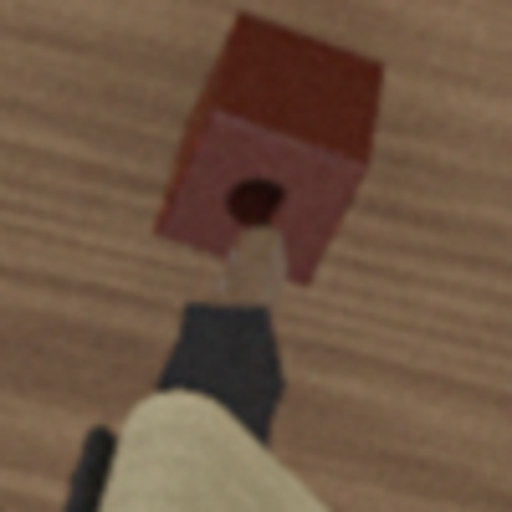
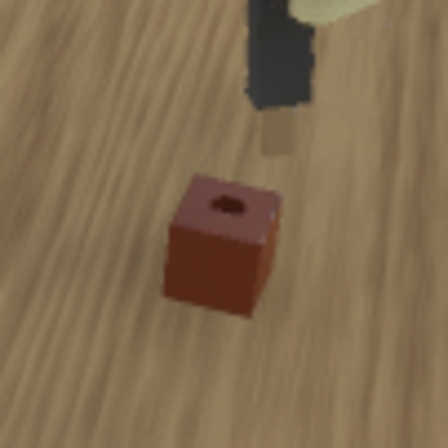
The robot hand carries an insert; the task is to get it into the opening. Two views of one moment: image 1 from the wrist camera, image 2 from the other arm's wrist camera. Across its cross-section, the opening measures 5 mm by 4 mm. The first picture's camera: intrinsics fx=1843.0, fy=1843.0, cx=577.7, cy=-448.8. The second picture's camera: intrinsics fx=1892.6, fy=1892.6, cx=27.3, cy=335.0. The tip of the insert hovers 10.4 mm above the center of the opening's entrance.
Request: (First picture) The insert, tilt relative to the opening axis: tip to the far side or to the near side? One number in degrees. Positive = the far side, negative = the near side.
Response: -6
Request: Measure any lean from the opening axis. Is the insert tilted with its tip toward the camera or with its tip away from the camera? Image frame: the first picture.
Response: It's tilted 6° with its tip toward the camera.
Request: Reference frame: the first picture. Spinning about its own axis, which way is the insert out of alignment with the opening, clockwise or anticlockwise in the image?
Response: It's out anticlockwise.
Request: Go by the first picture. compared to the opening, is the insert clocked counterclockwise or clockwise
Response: counterclockwise
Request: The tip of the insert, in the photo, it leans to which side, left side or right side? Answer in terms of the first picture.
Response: right
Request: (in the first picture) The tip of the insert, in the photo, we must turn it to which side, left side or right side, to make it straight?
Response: left
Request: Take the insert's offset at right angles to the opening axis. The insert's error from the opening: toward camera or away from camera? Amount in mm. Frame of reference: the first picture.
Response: Toward camera, 5 mm.
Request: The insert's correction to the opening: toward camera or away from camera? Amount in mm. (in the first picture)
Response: Away from camera, 5 mm.
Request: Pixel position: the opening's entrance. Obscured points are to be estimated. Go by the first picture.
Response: (259, 204)
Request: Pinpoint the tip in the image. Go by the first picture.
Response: (266, 250)
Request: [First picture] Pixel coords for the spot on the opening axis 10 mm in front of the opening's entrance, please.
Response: (236, 303)
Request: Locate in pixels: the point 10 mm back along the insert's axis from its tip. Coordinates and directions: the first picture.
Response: (227, 372)
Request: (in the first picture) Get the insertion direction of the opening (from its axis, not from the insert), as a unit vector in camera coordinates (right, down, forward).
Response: [0.00, -0.36, 0.93]
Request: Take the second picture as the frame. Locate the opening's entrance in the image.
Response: (227, 206)
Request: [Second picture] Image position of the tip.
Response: (277, 151)
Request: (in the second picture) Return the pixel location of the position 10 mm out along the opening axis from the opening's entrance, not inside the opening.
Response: (236, 144)
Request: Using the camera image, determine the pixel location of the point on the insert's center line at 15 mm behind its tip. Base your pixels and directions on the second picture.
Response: (280, 47)
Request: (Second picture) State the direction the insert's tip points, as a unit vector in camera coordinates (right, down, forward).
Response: [0.05, 0.82, 0.56]
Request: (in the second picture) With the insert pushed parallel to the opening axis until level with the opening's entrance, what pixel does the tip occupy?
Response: (267, 216)
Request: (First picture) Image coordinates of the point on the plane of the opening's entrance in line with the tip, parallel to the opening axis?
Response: (287, 149)
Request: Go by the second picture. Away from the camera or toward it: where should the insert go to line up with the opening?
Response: Away from it
